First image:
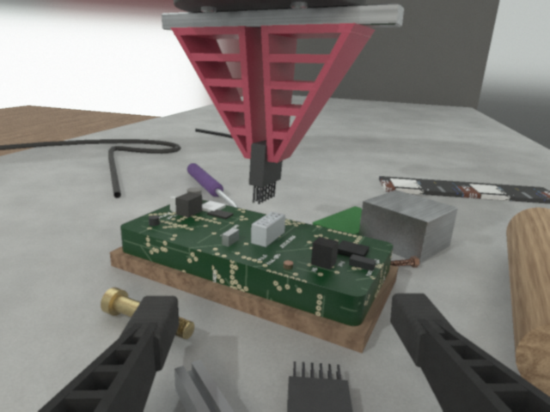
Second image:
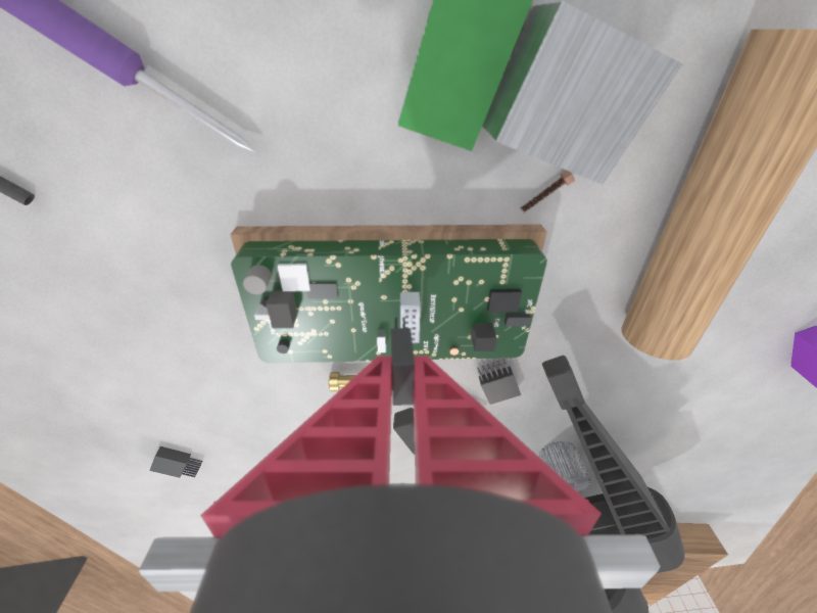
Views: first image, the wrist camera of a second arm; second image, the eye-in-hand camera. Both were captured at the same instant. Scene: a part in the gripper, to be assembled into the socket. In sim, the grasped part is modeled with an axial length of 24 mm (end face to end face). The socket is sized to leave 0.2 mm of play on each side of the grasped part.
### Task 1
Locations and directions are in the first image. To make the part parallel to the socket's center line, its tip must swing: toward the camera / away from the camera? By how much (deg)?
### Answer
Away, 2°
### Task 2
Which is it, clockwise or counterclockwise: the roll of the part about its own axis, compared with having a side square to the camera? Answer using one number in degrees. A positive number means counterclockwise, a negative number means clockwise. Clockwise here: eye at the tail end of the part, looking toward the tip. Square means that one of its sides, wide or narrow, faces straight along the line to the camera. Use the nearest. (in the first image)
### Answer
-27
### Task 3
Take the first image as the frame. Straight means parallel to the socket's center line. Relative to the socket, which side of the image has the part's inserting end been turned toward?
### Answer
Left
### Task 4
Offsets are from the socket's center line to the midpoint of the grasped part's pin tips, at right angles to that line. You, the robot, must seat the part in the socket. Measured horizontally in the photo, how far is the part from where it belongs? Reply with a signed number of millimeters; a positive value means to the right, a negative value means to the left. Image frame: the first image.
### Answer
-2.4 mm
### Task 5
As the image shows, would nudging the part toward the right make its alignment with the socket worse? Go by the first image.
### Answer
No
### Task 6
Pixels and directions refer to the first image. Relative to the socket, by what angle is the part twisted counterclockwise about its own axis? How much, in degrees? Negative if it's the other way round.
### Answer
0
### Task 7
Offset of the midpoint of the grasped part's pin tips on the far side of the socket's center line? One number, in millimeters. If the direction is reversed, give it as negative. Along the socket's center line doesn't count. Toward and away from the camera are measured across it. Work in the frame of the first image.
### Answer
3.6
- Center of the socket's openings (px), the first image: (269, 218)
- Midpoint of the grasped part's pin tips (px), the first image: (263, 199)
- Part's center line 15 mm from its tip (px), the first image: (266, 163)
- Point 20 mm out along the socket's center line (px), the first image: (271, 171)
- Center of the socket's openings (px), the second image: (410, 325)
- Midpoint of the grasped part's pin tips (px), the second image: (399, 333)
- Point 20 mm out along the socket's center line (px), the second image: (413, 366)
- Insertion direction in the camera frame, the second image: [-0.04, -0.59, 0.81]
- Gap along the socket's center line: 6.8 mm
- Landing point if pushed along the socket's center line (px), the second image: (399, 321)
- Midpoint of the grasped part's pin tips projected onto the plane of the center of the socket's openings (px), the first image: (263, 215)
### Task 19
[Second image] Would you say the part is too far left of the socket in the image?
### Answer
Yes
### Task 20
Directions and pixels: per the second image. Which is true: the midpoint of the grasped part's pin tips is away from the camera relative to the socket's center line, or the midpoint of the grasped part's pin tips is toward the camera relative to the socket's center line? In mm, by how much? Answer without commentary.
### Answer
Toward, 2.3 mm
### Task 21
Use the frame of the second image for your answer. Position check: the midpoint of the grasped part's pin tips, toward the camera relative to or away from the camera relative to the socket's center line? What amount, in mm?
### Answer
Toward, 2.3 mm
